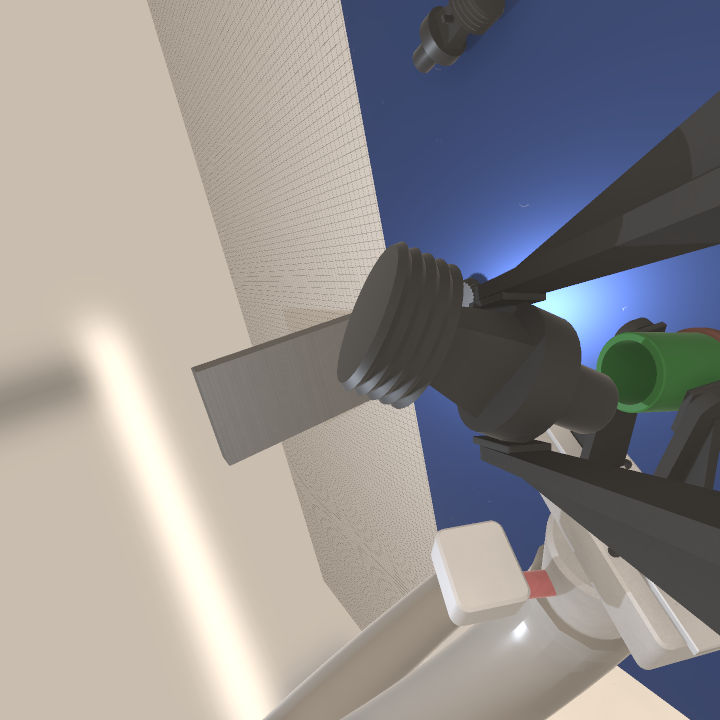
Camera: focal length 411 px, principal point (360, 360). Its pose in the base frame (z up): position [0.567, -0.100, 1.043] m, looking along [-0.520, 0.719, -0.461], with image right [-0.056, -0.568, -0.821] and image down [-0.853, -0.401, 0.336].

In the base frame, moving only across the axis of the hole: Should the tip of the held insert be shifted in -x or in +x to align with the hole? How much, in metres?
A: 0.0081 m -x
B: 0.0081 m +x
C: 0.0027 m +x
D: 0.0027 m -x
B
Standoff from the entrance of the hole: 0.0119 m
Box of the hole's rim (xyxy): [601, 340, 656, 404]
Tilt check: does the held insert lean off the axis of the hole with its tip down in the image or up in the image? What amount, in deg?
Down, 20°
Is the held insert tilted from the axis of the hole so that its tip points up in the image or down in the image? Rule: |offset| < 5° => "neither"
Down
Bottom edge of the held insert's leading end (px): (585, 433)
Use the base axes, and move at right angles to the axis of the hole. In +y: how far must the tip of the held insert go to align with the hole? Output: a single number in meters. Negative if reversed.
0.0030
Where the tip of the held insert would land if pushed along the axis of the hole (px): (624, 402)
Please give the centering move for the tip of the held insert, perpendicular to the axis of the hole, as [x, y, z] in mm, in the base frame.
[8.1, 3.0, -2.7]
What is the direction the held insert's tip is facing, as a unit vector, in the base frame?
[-0.46, -0.48, -0.75]
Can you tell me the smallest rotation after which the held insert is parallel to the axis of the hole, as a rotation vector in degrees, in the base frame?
[9, -17, 6]
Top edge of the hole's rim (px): (623, 340)
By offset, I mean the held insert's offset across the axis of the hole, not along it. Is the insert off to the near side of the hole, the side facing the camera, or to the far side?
far
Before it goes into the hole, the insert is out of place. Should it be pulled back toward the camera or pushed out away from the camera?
Pulled back
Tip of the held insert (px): (591, 403)
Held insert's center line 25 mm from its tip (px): (520, 376)
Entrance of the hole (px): (626, 372)
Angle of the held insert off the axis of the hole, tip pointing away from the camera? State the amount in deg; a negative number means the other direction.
3
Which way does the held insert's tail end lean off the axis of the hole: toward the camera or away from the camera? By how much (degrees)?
Toward, 3°
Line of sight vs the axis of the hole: 44°
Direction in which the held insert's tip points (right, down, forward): [0.91, 0.33, 0.23]
